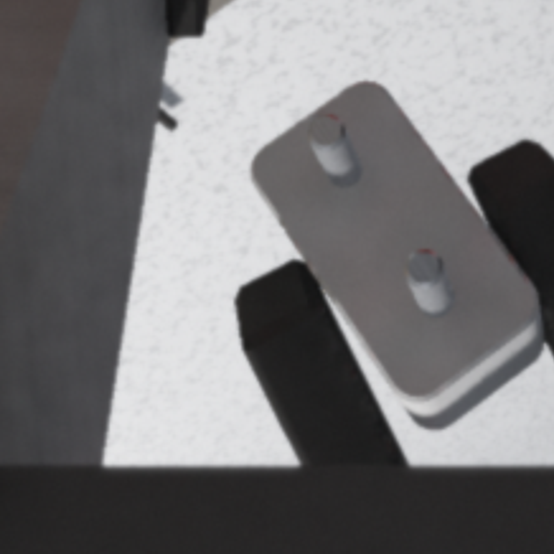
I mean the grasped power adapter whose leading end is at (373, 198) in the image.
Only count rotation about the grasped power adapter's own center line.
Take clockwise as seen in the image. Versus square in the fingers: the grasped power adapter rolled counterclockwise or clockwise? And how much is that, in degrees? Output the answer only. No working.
counterclockwise, 9°
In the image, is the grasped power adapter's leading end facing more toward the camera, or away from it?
toward
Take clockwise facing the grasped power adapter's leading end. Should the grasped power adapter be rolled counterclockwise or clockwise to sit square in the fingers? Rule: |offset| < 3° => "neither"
clockwise
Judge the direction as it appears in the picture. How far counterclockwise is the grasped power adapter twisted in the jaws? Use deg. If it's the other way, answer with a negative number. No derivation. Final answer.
9
